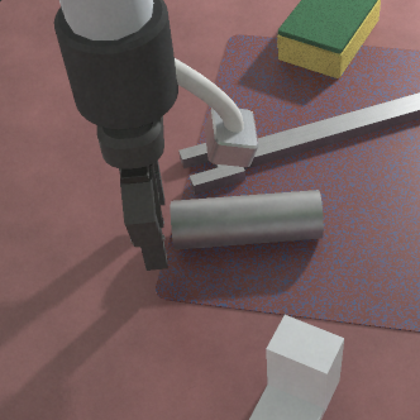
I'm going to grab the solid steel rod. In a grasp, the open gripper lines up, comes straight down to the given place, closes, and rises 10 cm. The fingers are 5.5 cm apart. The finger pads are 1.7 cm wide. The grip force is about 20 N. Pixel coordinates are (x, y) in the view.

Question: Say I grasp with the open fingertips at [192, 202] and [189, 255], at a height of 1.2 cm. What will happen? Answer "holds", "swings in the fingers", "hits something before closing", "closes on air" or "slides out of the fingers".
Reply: swings in the fingers
